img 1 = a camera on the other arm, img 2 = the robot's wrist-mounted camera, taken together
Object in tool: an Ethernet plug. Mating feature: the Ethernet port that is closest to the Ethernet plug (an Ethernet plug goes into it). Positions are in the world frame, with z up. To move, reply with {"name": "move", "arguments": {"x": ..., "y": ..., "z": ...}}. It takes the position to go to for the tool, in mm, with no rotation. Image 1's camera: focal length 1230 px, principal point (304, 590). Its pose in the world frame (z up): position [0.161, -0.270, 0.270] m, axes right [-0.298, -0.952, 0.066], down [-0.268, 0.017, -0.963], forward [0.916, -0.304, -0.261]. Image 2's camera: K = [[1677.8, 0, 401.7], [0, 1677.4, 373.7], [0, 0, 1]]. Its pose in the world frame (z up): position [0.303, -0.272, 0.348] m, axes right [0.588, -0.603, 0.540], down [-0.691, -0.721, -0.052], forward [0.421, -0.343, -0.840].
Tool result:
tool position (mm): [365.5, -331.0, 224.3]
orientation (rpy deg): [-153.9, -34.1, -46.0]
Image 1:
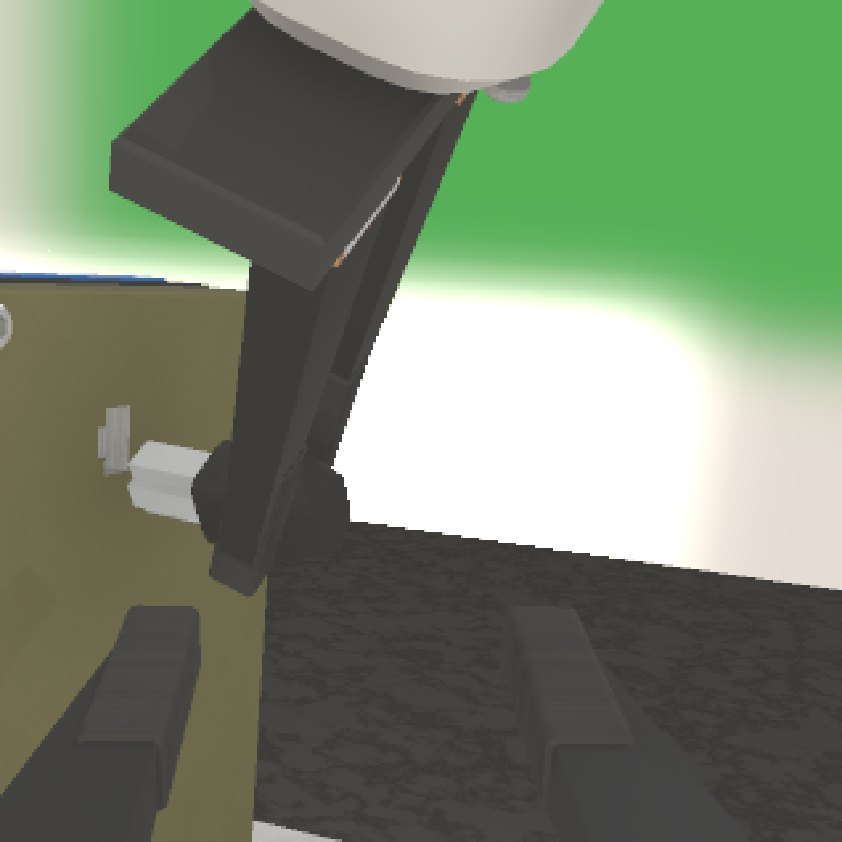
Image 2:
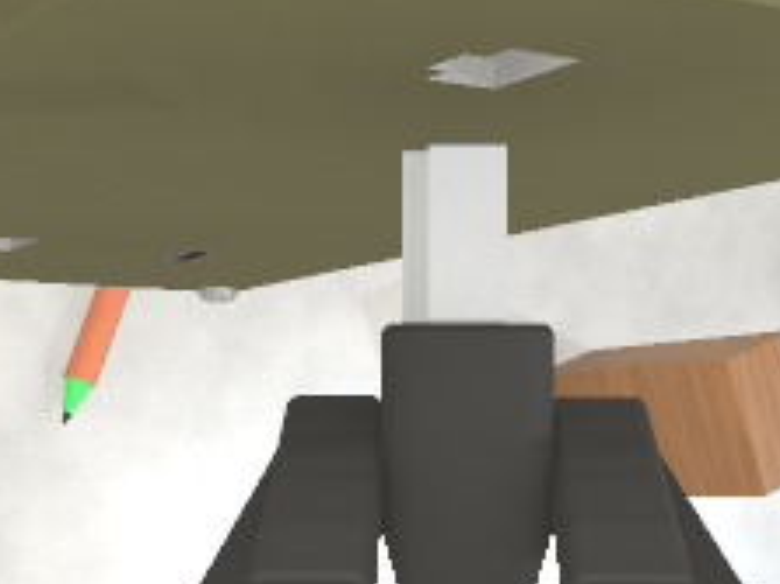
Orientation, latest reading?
[-153.9, -34.1, -46.0]

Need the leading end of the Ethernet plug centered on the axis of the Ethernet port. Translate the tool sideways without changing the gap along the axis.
{"name": "move", "arguments": {"x": 365.2, "y": -330.7, "z": 230.1}}
